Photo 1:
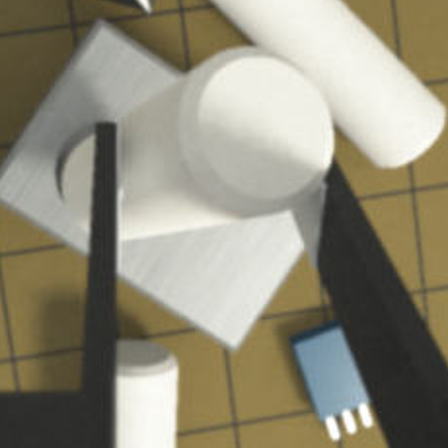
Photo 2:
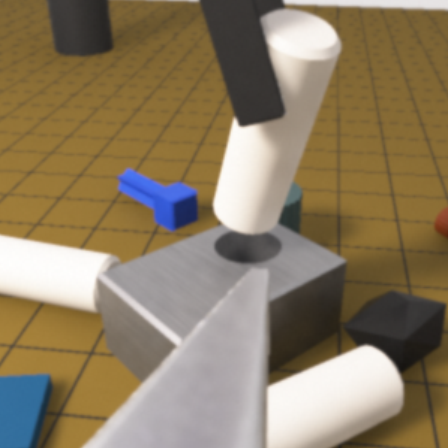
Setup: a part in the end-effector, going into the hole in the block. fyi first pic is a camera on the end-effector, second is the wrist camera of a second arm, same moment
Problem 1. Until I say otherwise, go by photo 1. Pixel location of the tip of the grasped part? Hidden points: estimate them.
(112, 186)
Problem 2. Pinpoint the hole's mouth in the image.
(107, 172)
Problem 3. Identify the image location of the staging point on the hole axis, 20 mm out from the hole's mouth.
(114, 187)
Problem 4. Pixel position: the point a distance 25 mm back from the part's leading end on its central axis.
(150, 171)
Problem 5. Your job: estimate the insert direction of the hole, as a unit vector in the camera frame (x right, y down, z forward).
[-0.08, -0.08, 0.99]
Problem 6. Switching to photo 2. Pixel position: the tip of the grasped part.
(245, 213)
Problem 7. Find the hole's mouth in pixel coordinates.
(248, 245)
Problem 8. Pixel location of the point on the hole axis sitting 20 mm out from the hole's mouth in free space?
(248, 196)
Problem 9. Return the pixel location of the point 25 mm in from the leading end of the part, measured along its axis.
(261, 159)
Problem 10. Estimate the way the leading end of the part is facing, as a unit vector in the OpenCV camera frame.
[-0.22, 0.64, 0.74]
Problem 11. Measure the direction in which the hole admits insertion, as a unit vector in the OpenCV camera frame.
[-0.01, 0.84, 0.54]
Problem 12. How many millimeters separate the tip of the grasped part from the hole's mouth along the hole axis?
13.1 mm
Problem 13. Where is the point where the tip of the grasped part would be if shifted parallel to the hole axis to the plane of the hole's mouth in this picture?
(245, 245)
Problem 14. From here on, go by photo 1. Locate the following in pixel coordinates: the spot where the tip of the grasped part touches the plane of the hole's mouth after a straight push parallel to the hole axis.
(107, 177)
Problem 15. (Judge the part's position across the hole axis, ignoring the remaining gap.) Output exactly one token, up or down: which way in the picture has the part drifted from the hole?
down
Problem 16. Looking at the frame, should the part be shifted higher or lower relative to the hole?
Higher
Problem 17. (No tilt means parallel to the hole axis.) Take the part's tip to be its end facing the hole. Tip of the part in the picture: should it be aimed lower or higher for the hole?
higher
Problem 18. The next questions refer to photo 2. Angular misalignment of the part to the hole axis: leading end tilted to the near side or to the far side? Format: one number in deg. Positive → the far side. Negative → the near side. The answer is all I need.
17
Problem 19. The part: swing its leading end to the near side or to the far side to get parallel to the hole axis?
near side
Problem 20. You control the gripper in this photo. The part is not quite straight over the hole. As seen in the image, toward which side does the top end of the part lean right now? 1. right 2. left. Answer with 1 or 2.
1
